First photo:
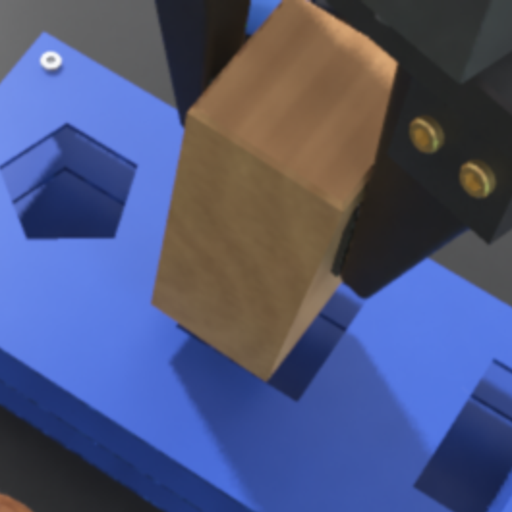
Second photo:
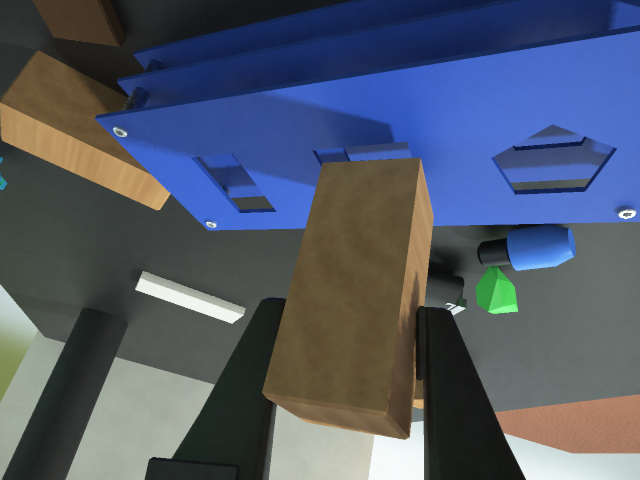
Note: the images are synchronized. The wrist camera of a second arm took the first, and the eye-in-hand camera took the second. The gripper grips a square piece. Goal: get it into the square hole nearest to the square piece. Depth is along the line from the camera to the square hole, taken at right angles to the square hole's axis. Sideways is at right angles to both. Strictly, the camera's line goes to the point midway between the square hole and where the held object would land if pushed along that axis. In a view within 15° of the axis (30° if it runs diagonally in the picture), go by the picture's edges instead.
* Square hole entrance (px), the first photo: (273, 310)
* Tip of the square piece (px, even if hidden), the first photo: (246, 294)
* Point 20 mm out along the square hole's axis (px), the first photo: (294, 259)
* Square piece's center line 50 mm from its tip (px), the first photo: (302, 136)
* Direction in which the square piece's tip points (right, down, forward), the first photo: [-0.02, 0.30, 0.95]
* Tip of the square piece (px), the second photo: (380, 188)
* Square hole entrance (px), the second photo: (371, 177)
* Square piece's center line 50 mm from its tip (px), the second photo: (347, 373)
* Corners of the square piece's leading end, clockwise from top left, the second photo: (326, 162), (418, 157), (430, 213), (350, 213)
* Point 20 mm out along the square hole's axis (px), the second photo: (359, 236)
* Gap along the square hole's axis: 7.2 mm
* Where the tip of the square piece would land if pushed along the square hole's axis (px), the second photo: (384, 167)
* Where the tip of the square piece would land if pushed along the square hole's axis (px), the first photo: (240, 311)

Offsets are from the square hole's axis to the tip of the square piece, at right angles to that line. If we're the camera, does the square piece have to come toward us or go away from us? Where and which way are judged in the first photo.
away from us

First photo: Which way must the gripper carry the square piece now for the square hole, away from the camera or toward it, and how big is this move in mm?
Away from the camera, 2.5 mm.

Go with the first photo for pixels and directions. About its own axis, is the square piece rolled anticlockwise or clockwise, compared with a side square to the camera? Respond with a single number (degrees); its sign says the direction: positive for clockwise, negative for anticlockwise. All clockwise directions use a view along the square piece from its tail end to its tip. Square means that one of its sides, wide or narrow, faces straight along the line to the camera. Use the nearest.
17

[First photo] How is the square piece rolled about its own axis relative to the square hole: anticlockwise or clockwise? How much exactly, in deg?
Clockwise, 2 degrees

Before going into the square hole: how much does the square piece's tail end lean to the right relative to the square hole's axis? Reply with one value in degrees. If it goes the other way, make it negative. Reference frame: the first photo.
0

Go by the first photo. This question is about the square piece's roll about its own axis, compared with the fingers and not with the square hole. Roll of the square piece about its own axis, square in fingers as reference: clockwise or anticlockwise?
Anticlockwise

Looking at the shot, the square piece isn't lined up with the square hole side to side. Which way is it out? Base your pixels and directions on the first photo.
Left

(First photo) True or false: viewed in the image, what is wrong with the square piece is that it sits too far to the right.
False
